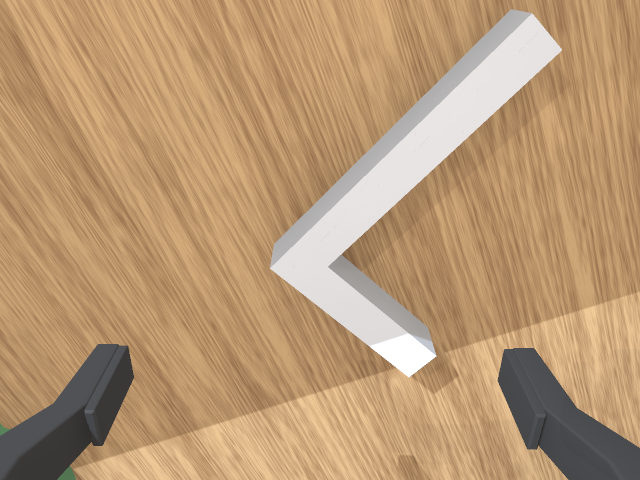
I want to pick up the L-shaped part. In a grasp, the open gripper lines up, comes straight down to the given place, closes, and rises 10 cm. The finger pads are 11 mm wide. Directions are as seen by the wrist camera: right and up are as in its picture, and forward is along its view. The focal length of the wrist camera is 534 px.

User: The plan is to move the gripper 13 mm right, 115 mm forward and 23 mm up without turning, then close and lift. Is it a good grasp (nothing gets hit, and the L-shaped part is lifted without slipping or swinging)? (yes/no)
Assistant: yes

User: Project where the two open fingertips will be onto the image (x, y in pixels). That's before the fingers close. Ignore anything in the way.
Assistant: (246, 256) and (446, 258)

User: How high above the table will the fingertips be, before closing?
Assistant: 12 mm

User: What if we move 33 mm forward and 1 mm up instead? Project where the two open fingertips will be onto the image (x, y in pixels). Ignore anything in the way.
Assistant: (168, 334) and (464, 337)
